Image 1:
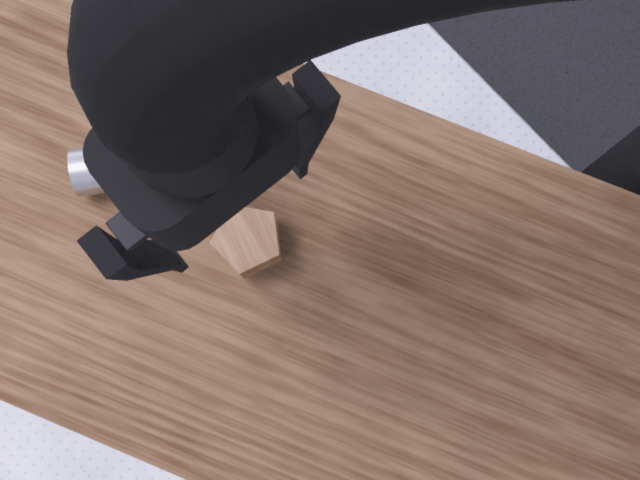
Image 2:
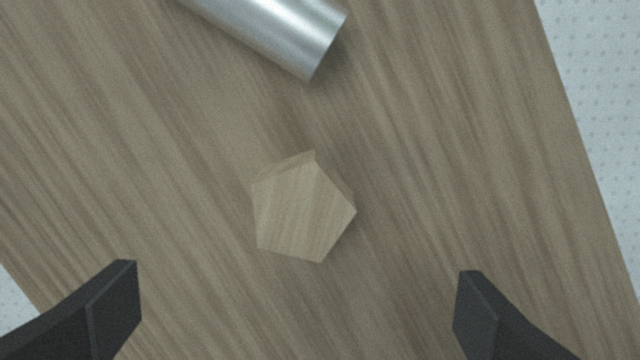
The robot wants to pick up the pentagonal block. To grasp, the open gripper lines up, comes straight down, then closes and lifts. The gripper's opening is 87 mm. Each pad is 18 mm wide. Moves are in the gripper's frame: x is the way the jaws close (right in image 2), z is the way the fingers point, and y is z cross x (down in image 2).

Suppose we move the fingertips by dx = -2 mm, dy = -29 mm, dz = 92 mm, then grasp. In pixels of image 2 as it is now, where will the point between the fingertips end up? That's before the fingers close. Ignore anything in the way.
(306, 138)

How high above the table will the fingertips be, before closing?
16 mm

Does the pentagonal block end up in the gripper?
No.
